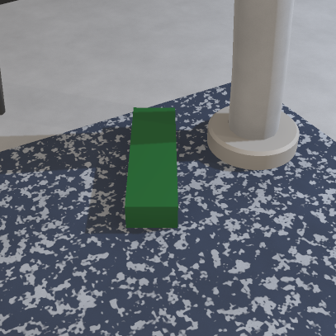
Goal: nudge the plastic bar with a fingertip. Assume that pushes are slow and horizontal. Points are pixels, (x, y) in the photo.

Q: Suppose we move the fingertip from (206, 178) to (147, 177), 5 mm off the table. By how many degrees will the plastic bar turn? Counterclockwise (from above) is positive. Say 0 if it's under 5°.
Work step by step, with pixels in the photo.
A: In the photo, it goes mostly left.
The center of mass is at (153, 161). Projected to the push's height, it's at (153, 167).
The push's line passes below the center of mass.
Pushing left, below the center of mass, turns it clockwise.
Answer: -24
